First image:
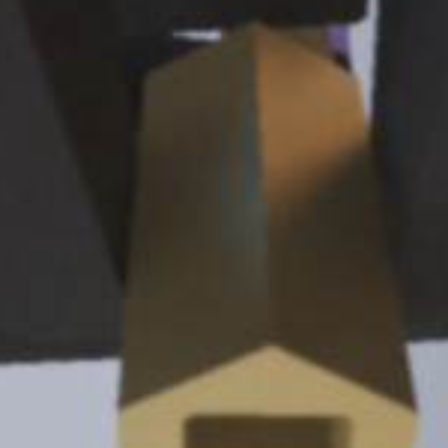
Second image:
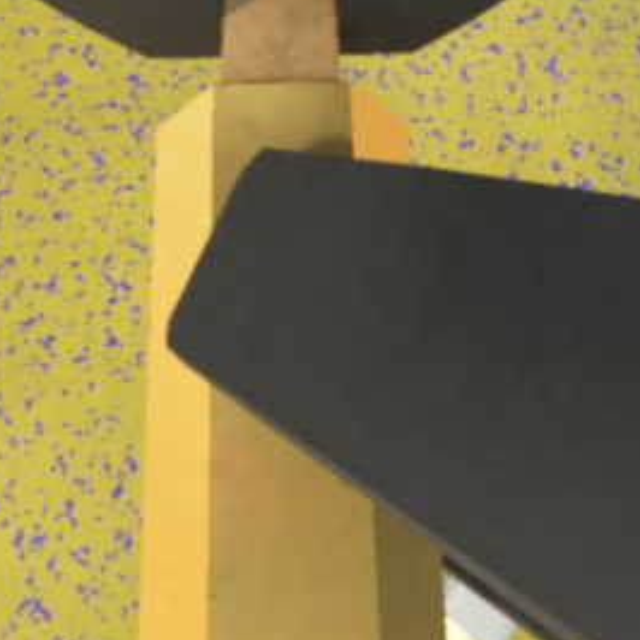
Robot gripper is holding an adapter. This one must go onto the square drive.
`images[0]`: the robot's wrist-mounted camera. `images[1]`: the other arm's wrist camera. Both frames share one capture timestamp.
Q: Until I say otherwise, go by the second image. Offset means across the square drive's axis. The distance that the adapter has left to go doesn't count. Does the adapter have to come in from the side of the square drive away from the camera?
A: No
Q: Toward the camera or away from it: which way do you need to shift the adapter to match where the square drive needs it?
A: Away
